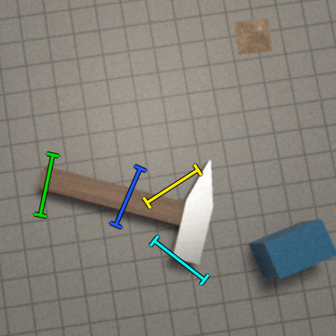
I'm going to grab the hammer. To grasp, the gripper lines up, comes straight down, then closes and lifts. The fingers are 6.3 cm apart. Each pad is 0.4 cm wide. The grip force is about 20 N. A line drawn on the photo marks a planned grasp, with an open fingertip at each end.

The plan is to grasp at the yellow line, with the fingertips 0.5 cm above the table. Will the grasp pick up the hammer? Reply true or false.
false
